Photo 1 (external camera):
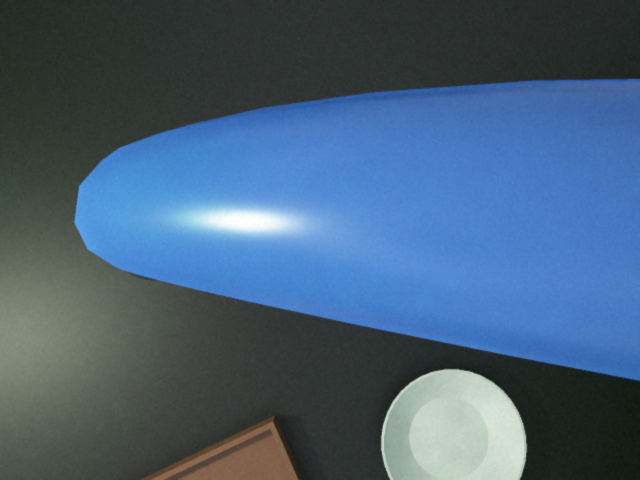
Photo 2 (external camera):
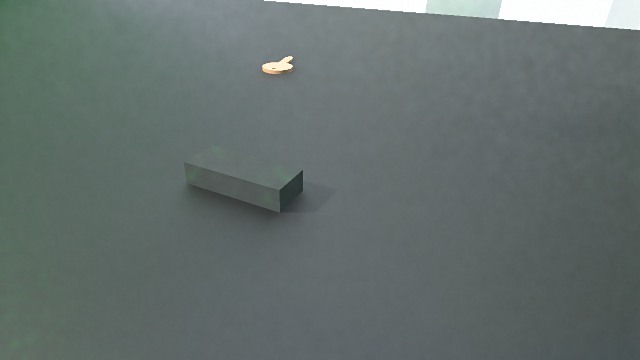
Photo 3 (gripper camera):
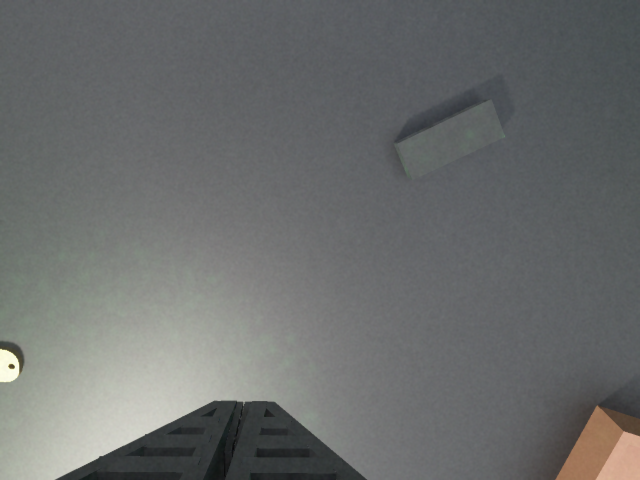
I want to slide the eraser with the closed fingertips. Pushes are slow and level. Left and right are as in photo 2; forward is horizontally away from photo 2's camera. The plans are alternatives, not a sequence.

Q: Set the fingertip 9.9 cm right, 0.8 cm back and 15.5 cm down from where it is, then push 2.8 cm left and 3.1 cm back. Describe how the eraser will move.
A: It slides, and turns counterclockwise by about 50° (seen from above).

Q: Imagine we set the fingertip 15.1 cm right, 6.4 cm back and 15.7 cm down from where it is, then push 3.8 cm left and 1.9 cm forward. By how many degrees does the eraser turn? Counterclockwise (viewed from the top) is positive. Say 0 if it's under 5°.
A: 0

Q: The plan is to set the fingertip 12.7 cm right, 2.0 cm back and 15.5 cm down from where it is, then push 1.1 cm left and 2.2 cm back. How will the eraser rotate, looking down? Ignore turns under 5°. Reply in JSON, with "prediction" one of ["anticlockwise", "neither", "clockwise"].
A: {"prediction": "clockwise"}

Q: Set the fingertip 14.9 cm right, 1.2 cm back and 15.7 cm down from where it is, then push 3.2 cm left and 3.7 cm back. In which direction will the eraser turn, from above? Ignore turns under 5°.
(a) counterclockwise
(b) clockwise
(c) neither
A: b

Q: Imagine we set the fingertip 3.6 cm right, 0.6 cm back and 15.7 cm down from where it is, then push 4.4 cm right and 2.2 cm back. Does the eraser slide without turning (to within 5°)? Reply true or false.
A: true

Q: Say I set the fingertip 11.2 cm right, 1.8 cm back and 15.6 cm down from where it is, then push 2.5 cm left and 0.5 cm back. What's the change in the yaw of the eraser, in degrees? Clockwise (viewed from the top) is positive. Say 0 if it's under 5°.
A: -9
